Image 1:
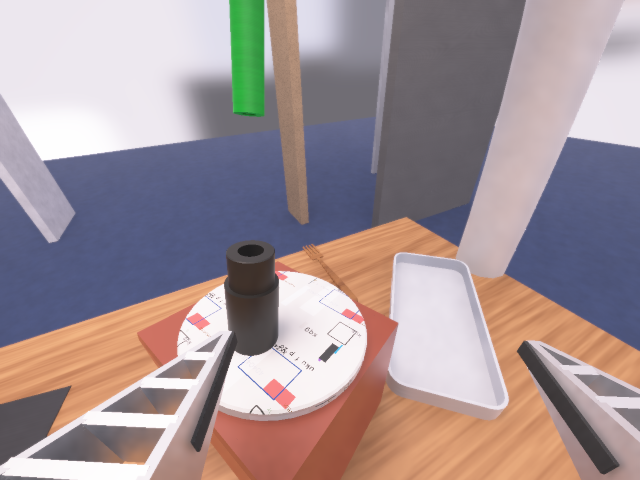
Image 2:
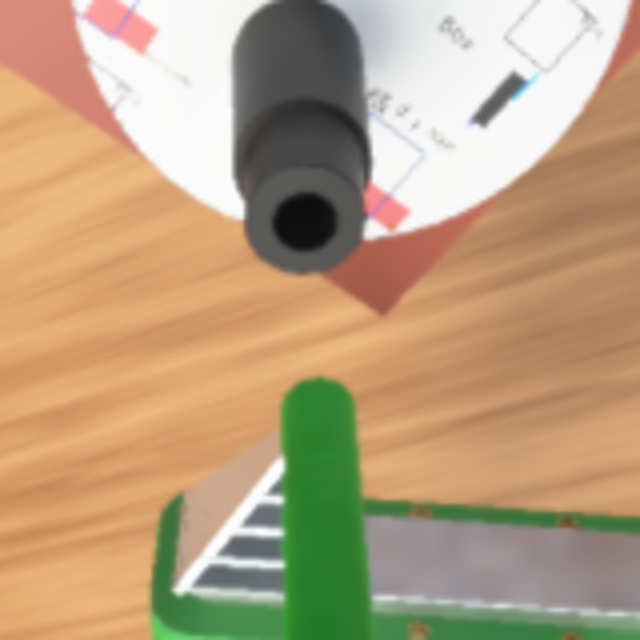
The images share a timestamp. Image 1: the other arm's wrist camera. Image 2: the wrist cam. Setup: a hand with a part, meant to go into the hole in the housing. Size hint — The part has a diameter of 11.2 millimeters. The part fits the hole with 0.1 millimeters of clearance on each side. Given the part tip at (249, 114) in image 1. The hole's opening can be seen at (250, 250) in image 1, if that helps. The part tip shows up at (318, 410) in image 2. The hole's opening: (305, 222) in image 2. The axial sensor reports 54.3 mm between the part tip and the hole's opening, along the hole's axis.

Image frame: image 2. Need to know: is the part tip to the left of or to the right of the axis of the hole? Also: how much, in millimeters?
0 mm

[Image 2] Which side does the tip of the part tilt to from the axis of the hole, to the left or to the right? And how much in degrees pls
0 degrees

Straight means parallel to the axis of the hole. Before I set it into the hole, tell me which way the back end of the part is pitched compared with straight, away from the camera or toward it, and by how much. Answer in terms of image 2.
Toward the camera by 7°

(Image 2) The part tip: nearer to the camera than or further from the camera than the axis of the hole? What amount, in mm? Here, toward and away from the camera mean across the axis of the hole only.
nearer, 5 mm

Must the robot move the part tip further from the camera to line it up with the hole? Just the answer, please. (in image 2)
yes
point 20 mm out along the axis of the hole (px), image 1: (249, 207)
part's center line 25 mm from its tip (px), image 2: (323, 512)
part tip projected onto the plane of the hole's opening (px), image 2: (306, 197)
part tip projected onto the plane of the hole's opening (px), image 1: (253, 245)

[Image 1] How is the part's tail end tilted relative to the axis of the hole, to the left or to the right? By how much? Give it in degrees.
right, 1 degree
